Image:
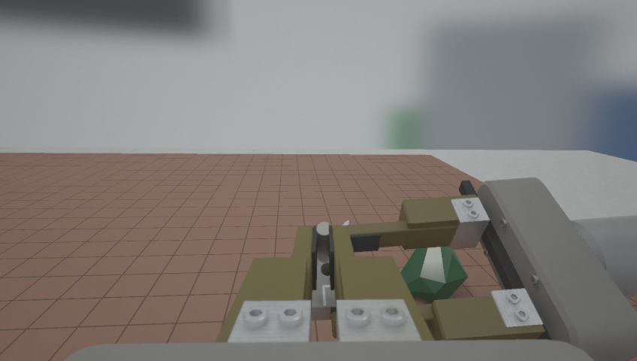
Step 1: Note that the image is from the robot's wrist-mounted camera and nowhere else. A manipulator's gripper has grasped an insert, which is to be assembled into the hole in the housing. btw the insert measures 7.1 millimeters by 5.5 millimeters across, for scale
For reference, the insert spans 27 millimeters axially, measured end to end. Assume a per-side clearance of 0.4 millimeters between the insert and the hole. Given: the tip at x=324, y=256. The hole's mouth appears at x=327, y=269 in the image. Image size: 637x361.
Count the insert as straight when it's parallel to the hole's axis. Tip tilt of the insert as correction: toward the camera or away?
As correction, the tip should be tilted 4° toward the camera.
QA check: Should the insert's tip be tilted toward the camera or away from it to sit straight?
The tip should be tilted 4° toward the camera.
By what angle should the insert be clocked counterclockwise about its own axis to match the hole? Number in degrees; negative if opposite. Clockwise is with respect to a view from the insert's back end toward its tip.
3
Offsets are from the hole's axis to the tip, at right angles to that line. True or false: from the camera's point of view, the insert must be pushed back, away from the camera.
False
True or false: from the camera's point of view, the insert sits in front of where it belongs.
False
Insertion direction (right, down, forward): [0.02, 0.69, 0.72]
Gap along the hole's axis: 10.2 mm
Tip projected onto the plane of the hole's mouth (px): x=324, y=266
